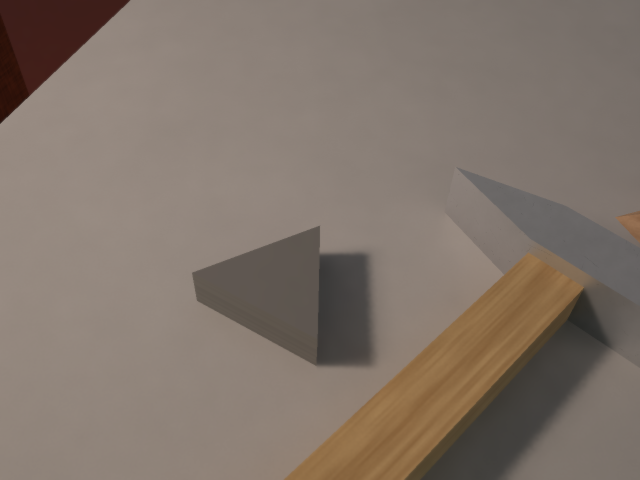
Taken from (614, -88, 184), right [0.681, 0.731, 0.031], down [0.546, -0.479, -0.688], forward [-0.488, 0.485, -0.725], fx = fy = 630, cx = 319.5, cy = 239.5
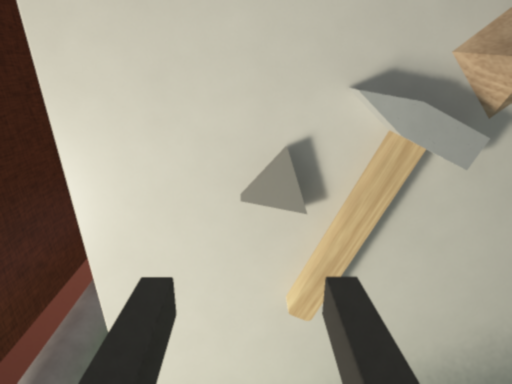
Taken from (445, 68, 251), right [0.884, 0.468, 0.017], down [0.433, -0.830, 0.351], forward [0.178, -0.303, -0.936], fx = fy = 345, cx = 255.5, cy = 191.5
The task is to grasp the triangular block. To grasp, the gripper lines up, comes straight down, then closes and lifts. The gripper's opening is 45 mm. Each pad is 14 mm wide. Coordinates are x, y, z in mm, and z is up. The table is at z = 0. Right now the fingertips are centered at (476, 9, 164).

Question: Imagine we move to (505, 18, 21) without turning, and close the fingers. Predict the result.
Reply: The fingers miss it, and close on air.

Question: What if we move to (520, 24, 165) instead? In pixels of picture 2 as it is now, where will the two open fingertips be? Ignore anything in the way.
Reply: (325, 316) and (468, 316)

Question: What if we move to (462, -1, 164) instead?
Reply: (119, 305) and (267, 304)
